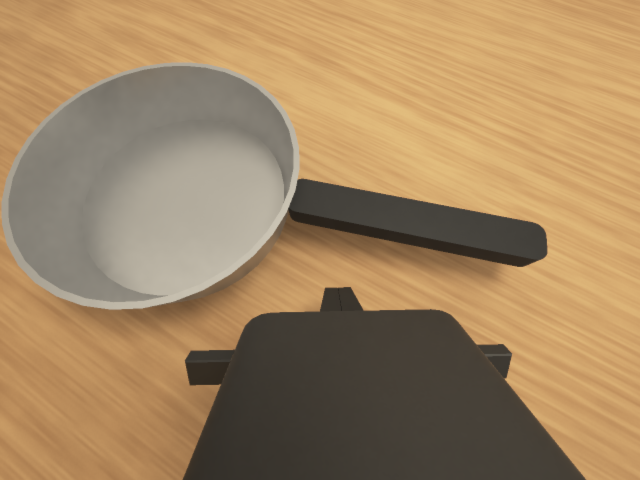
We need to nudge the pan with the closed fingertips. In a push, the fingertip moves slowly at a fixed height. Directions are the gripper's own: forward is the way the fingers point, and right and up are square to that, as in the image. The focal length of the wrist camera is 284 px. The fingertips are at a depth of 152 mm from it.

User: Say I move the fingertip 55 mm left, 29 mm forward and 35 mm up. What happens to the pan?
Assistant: It slides along with almost no turn.

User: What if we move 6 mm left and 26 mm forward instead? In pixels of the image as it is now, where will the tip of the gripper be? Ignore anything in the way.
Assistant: (324, 273)

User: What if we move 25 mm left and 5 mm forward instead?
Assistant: (291, 289)

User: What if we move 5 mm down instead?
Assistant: (337, 301)

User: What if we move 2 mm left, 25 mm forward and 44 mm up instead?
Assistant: (331, 203)

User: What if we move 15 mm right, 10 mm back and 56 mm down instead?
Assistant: (365, 390)

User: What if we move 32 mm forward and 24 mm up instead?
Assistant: (334, 234)
